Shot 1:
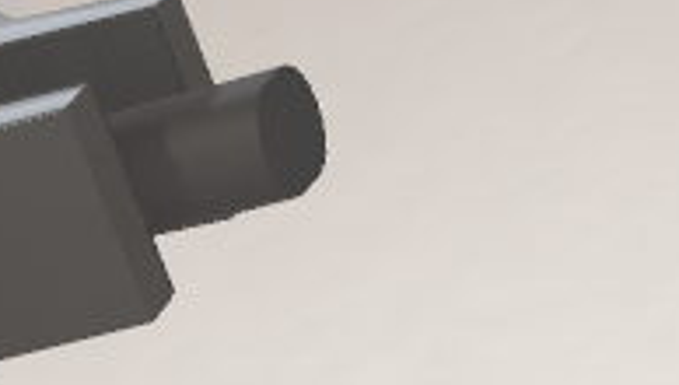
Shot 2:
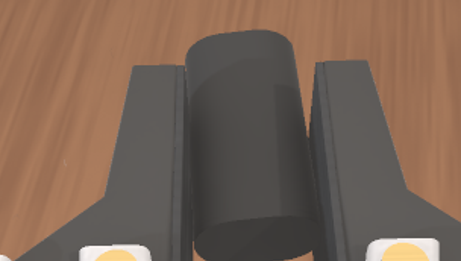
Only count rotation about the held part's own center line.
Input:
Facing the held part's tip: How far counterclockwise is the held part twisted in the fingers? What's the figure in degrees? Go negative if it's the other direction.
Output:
-4.1

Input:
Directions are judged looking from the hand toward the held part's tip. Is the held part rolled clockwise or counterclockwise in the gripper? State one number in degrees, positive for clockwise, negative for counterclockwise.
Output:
-4.1

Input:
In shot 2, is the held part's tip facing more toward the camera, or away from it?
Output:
away

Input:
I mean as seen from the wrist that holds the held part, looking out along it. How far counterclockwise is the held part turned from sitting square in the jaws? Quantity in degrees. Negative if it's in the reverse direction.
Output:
4.1
